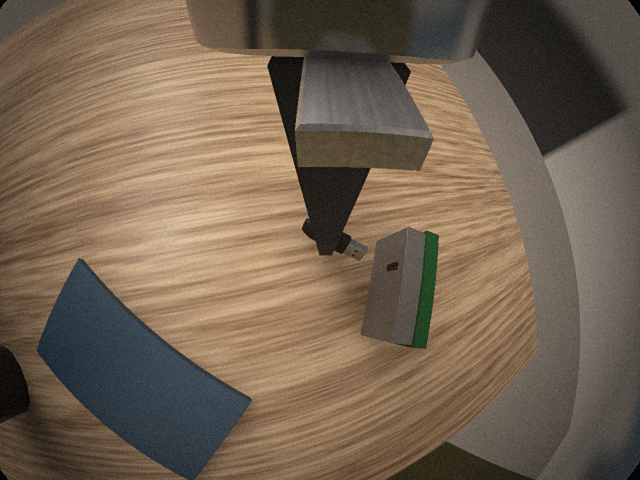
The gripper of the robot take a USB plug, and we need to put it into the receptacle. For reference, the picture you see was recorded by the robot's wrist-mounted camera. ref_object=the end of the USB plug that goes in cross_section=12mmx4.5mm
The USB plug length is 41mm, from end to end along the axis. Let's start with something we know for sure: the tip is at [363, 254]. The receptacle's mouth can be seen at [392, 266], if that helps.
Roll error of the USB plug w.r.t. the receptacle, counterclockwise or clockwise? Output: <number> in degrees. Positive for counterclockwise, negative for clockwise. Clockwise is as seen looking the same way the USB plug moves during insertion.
+14
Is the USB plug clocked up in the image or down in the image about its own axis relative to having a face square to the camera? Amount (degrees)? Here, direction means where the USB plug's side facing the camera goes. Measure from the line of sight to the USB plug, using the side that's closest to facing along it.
Up, 34°
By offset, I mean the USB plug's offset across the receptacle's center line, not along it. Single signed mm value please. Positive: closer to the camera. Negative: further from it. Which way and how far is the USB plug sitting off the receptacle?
-7.6
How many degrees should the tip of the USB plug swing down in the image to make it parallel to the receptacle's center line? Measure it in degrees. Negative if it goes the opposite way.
-11
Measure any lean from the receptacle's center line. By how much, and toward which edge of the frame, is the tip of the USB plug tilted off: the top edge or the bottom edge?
11° toward the bottom edge
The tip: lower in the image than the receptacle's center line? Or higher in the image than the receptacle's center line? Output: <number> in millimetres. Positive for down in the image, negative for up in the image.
-2.4
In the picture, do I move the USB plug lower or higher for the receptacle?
Move it lower in the picture.
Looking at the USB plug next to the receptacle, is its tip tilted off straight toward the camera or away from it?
Its tip is tilted off toward the camera.
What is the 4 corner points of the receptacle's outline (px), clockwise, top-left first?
[387, 264], [398, 261], [397, 269], [386, 271]
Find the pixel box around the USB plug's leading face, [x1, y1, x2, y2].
[359, 247, 368, 261]
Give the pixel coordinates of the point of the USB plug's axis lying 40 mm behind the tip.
[306, 225]
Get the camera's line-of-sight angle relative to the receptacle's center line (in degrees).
59°
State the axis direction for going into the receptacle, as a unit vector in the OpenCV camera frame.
[0.93, 0.28, 0.22]
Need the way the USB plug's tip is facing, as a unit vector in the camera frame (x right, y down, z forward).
[0.89, 0.45, -0.05]
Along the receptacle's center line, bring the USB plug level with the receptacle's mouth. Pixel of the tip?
[387, 261]
